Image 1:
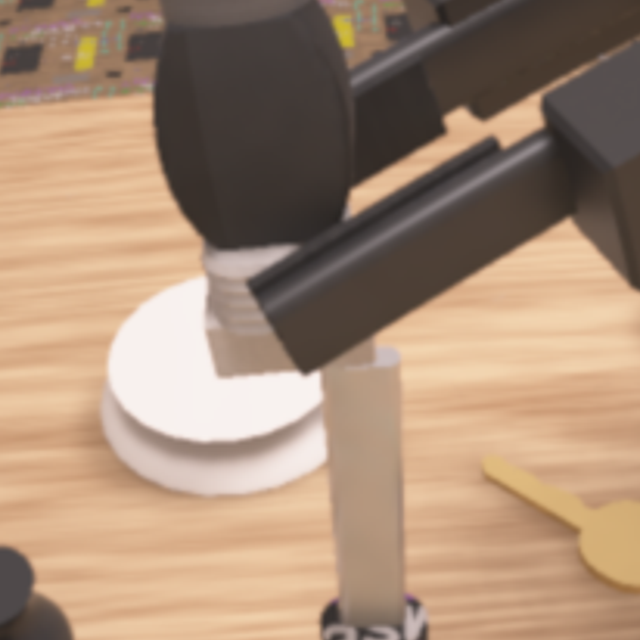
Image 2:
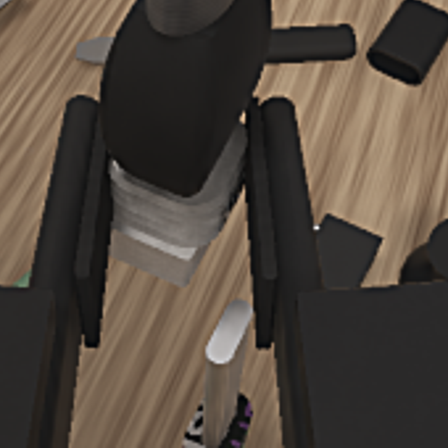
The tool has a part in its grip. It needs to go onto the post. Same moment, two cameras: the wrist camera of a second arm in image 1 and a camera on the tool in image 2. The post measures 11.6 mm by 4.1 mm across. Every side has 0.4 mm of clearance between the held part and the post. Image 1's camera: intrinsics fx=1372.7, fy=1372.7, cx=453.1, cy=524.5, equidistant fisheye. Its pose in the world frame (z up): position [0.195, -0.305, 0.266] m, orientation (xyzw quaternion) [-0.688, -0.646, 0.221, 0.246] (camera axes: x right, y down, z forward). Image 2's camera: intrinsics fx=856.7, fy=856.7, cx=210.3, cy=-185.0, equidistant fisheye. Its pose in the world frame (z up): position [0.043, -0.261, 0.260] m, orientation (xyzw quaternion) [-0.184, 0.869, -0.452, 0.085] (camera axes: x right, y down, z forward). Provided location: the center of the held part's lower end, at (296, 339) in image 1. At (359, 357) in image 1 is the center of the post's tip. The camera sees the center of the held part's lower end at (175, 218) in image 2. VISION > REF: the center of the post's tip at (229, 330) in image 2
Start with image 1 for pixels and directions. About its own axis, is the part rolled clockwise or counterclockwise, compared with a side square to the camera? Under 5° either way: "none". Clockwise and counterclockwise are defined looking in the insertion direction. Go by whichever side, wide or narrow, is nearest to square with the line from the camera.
Clockwise

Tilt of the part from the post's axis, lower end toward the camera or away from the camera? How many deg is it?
1.9° toward

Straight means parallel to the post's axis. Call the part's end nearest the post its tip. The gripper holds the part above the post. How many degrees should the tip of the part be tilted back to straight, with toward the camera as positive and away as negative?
-1.9°

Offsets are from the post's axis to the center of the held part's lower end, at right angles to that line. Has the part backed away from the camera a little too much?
No

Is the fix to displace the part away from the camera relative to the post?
Yes

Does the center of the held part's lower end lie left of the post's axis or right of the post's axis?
Left

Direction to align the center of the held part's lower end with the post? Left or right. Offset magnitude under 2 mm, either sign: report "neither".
Right

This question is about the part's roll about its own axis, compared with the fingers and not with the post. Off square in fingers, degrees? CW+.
+24.3°
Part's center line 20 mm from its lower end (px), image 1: (273, 212)
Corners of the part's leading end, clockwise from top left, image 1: (221, 314), (375, 299), (377, 366), (215, 381)
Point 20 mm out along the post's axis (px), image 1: (354, 247)
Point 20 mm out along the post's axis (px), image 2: (235, 281)
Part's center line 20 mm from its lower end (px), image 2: (182, 140)
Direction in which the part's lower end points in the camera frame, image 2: [-0.08, 0.84, 0.53]
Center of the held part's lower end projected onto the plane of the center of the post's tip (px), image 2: (176, 263)
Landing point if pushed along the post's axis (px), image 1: (304, 424)

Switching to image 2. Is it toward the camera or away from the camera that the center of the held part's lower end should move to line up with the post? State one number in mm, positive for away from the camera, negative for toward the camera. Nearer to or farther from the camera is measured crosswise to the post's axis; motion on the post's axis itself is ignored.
-11.7

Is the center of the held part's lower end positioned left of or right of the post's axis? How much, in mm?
8.6 mm left
